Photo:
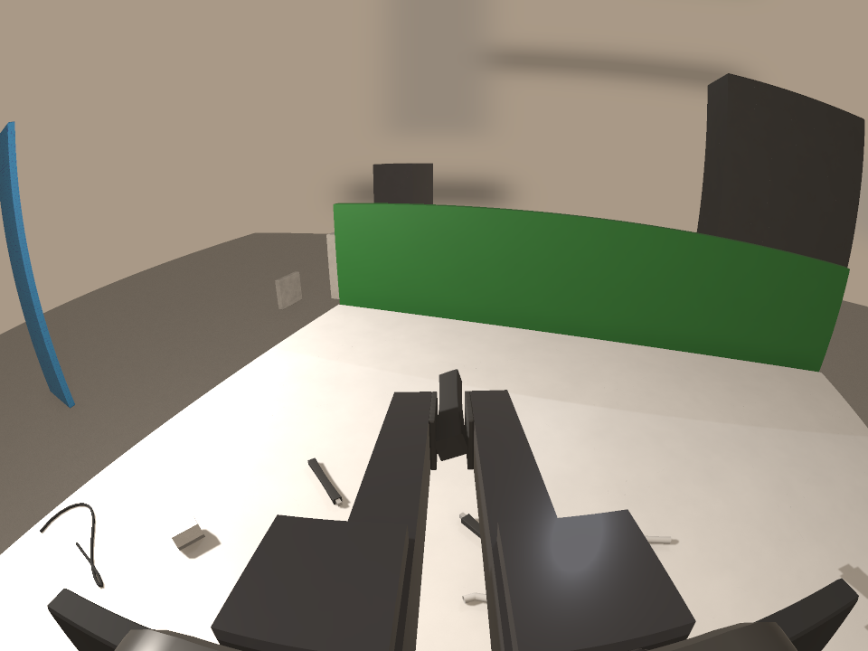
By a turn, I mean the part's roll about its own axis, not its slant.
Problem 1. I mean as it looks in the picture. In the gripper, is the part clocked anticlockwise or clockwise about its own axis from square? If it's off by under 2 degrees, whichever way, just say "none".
anticlockwise
